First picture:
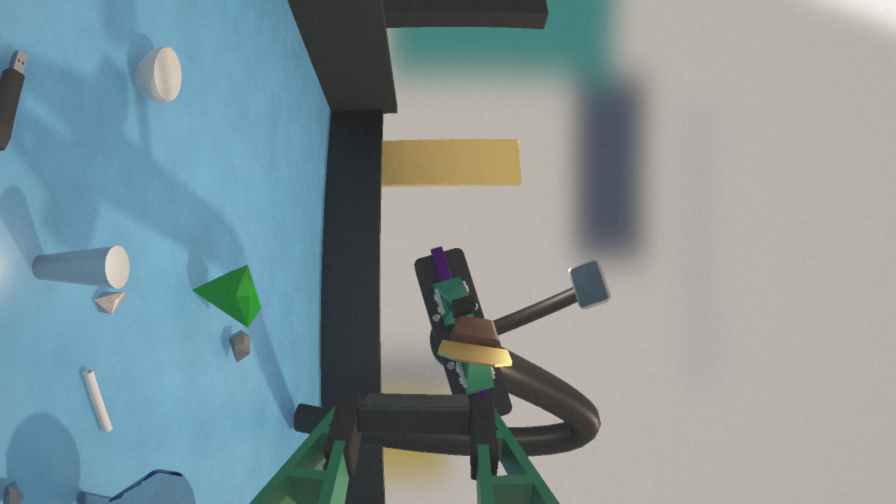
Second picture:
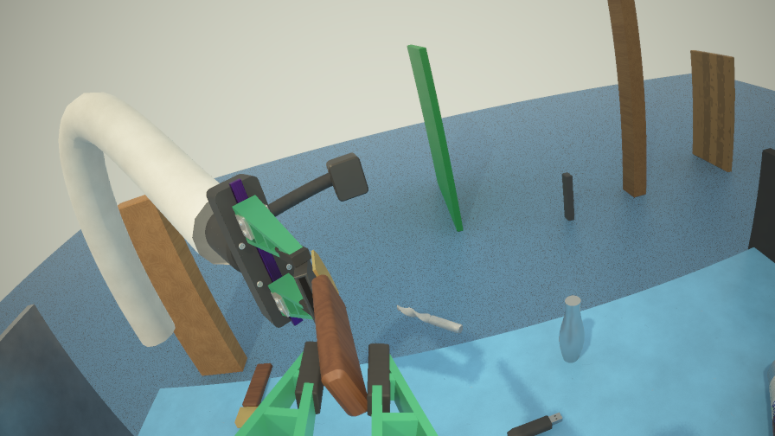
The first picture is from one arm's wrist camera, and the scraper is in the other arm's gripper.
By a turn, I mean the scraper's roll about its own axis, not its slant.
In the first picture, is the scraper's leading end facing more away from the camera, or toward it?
Toward

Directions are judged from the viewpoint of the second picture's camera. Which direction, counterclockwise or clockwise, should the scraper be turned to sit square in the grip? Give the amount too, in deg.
Clockwise, 27°

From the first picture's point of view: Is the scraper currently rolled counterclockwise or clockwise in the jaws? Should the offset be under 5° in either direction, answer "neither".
Clockwise
